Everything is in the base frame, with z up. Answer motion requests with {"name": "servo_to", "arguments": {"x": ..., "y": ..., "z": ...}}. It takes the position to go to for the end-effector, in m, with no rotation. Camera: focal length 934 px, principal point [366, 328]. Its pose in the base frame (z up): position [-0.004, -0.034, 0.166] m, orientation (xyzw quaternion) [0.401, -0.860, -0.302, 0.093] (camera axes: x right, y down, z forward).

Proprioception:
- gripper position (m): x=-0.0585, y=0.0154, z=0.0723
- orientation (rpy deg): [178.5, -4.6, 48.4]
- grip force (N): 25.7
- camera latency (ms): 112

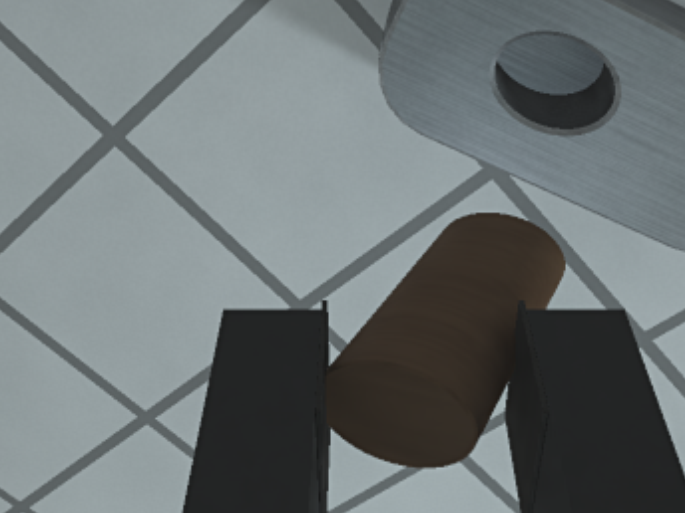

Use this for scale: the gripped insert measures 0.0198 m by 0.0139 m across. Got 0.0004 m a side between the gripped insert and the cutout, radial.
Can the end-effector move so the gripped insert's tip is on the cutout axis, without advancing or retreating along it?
{"name": "servo_to", "arguments": {"x": -0.0512, "y": -0.0020, "z": 0.0723}}
